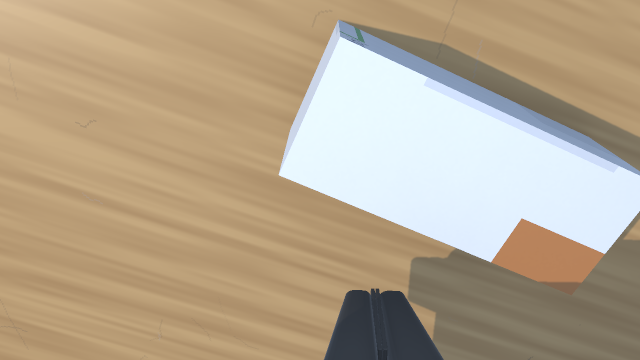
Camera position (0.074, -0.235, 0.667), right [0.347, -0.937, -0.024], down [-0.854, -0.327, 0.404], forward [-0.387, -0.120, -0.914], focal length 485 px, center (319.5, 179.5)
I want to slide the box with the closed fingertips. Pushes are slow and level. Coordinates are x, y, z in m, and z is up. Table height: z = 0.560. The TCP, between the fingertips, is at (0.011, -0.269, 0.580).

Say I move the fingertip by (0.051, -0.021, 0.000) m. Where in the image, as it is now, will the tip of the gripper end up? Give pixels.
(581, 143)

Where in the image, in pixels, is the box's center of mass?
(451, 153)

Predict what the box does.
It slides, and turns counterclockwise by about 50° (seen from above).

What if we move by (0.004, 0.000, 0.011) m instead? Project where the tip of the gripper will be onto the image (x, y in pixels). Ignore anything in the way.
(385, 337)
